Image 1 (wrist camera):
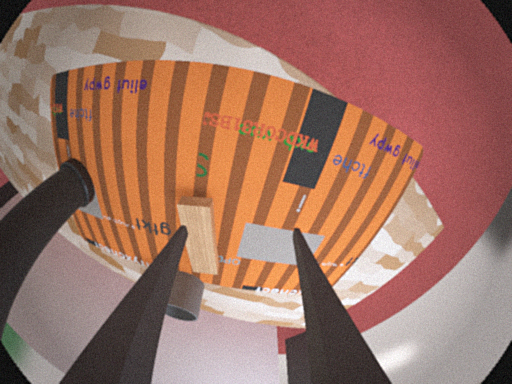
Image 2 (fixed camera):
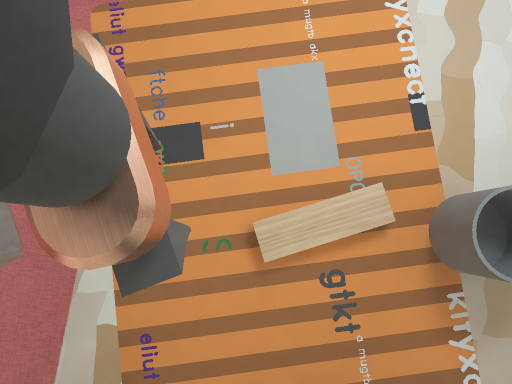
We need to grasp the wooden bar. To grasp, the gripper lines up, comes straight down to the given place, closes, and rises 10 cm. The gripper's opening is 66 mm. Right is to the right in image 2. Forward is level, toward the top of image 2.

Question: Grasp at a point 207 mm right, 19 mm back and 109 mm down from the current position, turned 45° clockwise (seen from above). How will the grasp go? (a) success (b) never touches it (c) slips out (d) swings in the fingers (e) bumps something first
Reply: c
